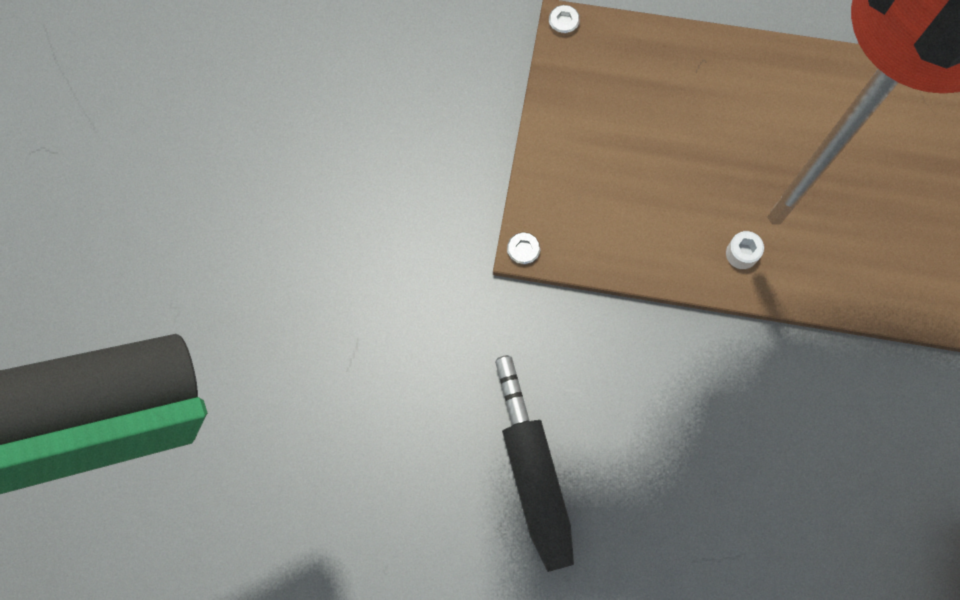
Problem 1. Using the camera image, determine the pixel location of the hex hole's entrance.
(747, 246)
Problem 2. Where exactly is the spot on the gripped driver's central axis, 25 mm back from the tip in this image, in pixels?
(818, 163)
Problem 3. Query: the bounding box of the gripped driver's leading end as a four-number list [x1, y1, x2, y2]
[767, 210, 783, 224]
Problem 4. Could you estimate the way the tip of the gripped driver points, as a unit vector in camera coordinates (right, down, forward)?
[0.02, 0.25, 0.97]
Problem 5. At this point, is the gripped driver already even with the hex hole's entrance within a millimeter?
No
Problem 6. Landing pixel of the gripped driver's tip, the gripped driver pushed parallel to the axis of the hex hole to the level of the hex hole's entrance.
(753, 246)
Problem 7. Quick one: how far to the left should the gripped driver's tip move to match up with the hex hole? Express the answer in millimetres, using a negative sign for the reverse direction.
1.0
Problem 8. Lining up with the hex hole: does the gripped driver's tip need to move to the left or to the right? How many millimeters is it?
1.0 mm left
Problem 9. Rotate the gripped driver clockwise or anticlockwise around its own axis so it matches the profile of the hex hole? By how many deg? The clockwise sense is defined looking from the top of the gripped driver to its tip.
9° clockwise
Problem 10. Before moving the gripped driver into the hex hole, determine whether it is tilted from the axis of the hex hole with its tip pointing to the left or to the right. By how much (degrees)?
0°
